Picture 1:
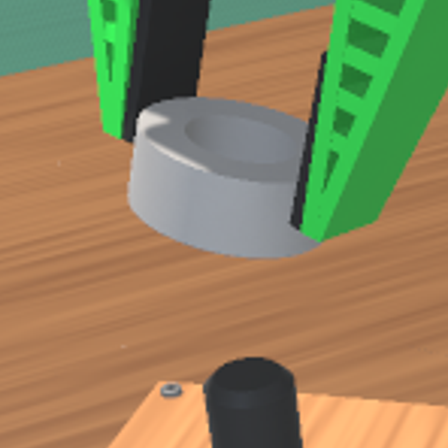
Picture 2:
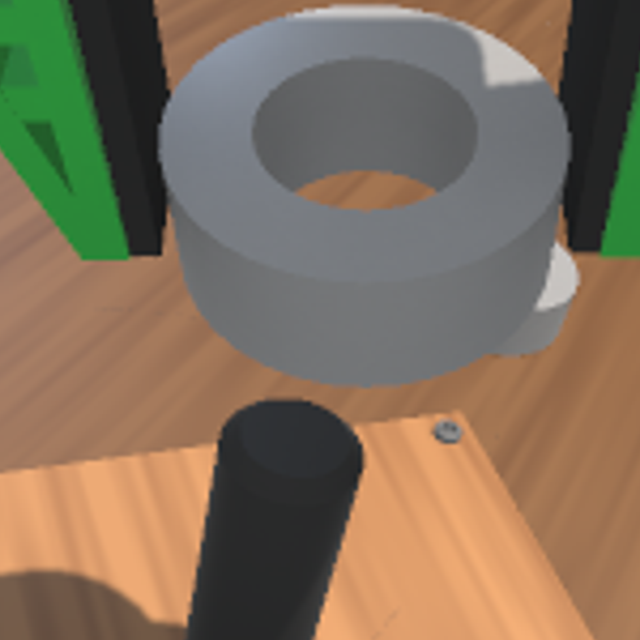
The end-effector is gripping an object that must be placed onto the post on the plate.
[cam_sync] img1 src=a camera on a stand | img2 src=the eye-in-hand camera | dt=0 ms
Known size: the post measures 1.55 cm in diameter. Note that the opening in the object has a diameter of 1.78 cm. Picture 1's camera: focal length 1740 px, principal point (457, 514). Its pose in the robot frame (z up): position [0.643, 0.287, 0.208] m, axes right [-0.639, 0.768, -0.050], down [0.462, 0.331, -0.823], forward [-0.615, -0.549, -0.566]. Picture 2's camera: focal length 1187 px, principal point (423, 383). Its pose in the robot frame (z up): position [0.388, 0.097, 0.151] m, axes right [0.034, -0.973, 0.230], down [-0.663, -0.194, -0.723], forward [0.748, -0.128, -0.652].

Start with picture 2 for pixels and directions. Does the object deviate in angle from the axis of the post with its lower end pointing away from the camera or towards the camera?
away
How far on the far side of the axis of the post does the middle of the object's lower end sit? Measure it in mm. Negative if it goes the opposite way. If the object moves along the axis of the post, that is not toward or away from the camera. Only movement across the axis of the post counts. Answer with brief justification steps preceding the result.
Picture 2: lower end at (366, 241), post at (295, 436)
Picture 1: lower end at (229, 212), post at (247, 374)
Let g be the gap along the axis, d the offset away from picture 2's camera, and s the offset to the right in picture 2
s ≈ 2.3 mm
In picture 2 it looks 17.9 mm out along the axis: 0.71 g + 0.7 d - 0.01 s = 17.9
In picture 1 it looks 25.8 mm out along the axis: 0.87 g - 0.3 d + 0.39 s = 25.8
Solving: g = 27.7 mm, d = -2.5 mm
=> -2.5
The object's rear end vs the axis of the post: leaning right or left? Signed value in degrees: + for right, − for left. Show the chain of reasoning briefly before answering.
Lower end at (366, 241)
10 mm back along its center line: (366, 155)
If it were straight, that would be at (391, 143)
The difference has a component of 21.9 px left
At about 12.37 px/mm, that's 21.9 / 12.37 = 1.8 mm
Its rear end leans asin(1.8 / 10) = 10° that way, so its lower end points right
=> -10
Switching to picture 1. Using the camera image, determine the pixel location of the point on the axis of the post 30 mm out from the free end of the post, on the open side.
(225, 208)
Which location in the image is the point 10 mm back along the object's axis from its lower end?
(239, 154)
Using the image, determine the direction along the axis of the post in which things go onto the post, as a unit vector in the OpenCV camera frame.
[0.05, 0.82, 0.57]
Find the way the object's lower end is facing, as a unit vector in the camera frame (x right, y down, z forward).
[-0.22, 0.82, 0.53]
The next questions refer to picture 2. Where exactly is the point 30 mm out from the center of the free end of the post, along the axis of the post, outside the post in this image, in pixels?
(350, 198)
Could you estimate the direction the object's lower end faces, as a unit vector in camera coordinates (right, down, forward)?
[-0.03, 0.60, 0.80]
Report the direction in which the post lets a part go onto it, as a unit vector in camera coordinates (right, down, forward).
[-0.23, 0.72, 0.65]
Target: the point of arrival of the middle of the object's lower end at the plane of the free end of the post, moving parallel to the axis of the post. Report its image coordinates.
(313, 458)
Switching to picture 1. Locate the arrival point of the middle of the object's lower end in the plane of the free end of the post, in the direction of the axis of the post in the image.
(249, 364)
